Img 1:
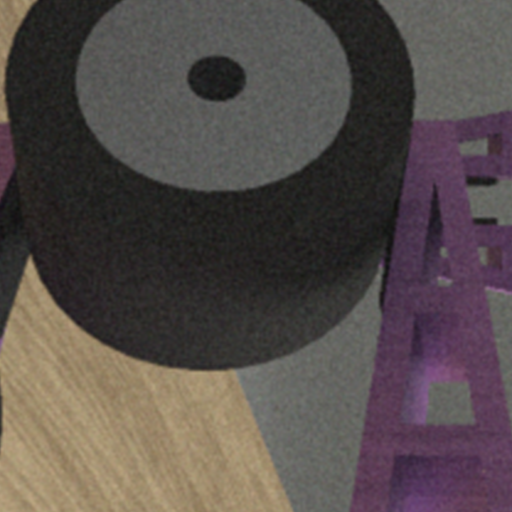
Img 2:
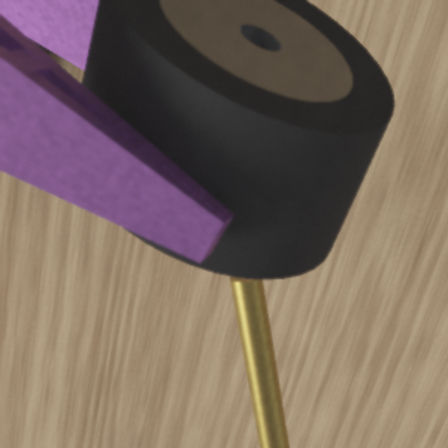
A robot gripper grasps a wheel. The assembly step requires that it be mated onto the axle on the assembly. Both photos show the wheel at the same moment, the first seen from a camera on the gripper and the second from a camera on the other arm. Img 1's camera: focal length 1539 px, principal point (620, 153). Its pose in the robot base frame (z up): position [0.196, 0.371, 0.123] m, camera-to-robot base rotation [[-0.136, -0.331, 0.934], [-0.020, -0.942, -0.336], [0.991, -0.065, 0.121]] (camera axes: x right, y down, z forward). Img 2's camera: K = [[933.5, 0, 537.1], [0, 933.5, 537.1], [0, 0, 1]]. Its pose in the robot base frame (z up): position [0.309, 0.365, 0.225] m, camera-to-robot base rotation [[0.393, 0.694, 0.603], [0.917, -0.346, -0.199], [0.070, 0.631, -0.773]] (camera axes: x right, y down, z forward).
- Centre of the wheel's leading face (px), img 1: (212, 215)
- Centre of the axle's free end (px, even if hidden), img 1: (248, 186)
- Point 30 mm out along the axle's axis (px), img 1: (159, 169)
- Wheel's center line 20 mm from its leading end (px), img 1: (216, 89)
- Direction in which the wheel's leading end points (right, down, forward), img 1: [-0.23, 0.55, 0.80]
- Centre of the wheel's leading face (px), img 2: (209, 194)
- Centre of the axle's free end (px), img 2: (246, 277)
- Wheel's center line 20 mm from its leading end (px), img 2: (256, 51)
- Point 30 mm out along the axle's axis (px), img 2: (202, 20)
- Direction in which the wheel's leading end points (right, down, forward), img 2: [-0.50, 0.58, 0.64]
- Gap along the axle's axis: 10.5 mm
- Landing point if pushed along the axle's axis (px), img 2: (223, 275)
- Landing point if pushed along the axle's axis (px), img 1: (240, 218)

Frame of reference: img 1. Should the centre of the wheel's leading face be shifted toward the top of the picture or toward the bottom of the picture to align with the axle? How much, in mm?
Up, 3.2 mm

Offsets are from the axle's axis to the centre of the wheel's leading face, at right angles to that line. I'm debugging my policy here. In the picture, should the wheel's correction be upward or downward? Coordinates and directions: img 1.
Upward

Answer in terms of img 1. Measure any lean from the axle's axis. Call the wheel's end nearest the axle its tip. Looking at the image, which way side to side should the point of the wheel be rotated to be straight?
Right

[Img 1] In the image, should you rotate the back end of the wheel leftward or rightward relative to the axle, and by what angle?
Leftward, 13°

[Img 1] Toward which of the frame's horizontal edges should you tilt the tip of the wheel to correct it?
Toward the top edge
